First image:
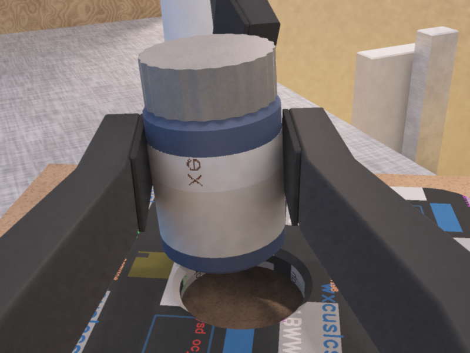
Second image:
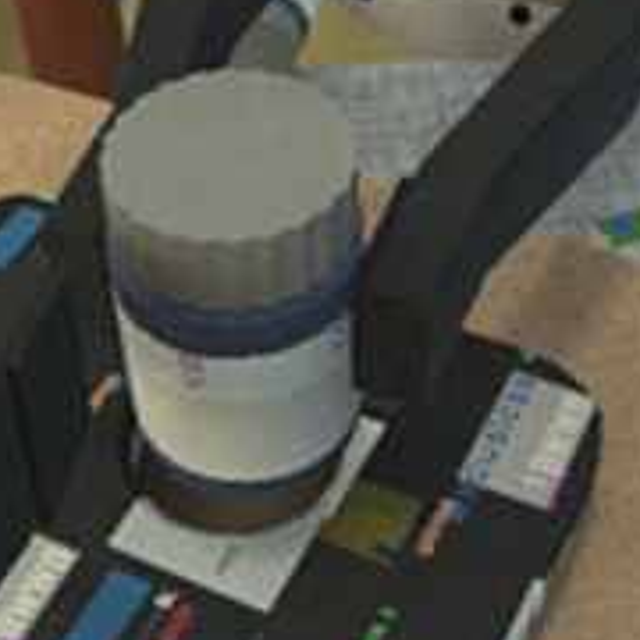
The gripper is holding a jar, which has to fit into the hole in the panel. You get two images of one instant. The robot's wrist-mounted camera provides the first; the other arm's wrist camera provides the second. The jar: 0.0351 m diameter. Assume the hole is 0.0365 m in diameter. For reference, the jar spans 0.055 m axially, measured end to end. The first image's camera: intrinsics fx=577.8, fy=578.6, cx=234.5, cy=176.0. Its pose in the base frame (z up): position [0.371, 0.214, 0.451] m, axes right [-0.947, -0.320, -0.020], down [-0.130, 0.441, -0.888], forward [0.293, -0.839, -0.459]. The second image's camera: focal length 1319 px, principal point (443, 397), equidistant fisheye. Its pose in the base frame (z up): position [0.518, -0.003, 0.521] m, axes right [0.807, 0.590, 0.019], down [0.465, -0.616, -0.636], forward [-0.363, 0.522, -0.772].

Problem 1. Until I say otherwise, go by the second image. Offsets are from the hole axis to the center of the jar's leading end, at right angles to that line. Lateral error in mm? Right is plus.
2.8 mm
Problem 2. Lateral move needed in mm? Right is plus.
-2.8 mm
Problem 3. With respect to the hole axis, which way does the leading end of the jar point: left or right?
Left
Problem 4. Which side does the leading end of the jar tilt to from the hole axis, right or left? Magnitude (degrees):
2° left
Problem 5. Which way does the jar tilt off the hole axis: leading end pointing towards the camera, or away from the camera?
Away
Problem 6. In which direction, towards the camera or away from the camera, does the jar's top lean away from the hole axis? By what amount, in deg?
2° towards
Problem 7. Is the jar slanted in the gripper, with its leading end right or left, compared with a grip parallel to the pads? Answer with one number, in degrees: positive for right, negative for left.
-3
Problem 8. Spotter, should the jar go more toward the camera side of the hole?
No
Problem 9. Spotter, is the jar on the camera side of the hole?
Yes
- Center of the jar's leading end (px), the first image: (224, 241)
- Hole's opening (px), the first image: (242, 280)
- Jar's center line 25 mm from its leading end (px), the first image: (216, 161)
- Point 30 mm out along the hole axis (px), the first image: (240, 189)
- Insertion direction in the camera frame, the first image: [0.02, 0.89, 0.46]
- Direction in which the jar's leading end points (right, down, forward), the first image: [0.07, 0.89, 0.44]
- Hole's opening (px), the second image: (236, 436)
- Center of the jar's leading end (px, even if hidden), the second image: (250, 411)
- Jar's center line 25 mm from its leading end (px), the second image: (241, 306)
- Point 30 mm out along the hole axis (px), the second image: (216, 313)
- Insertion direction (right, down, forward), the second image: [-0.02, 0.64, 0.77]
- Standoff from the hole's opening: 11.9 mm
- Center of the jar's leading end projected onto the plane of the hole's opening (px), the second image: (257, 456)
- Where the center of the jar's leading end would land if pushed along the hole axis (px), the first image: (225, 275)
